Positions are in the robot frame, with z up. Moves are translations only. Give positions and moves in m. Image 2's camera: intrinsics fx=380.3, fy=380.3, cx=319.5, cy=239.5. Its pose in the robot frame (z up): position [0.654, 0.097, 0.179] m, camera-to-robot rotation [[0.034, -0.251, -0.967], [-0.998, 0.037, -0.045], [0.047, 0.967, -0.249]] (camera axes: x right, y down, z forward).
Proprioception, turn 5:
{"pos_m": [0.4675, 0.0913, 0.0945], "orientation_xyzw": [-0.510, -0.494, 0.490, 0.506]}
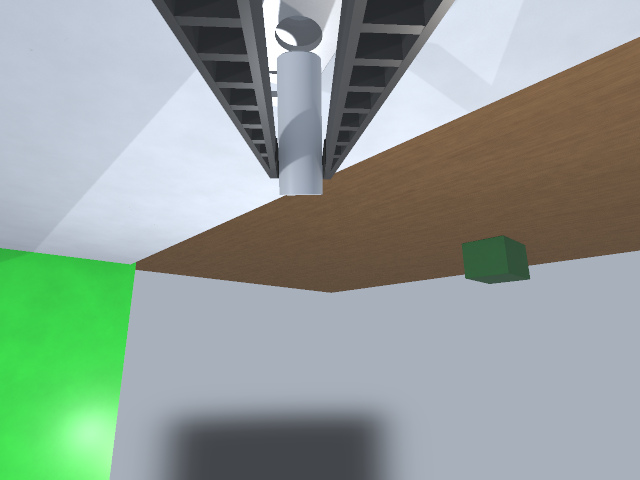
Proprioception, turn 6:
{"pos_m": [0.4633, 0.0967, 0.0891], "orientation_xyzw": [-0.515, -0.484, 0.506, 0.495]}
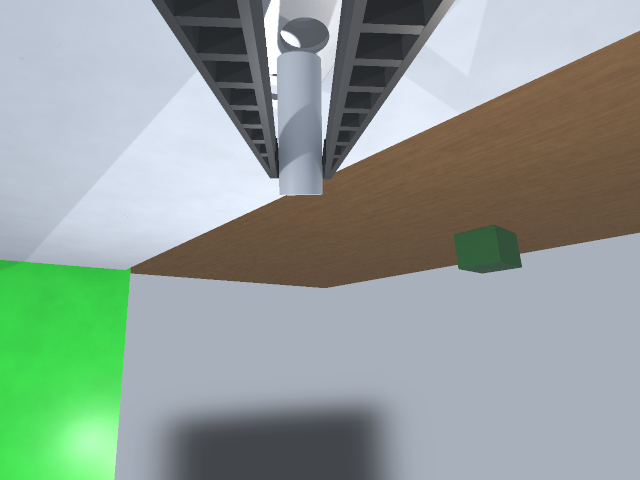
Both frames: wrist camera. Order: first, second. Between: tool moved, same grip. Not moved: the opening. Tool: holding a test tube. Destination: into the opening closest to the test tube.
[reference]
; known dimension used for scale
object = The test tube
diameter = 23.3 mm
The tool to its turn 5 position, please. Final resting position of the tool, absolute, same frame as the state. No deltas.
[0.4675, 0.0913, 0.0945]
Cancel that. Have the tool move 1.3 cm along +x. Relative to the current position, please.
[0.0130, 0.0000, 0.0000]
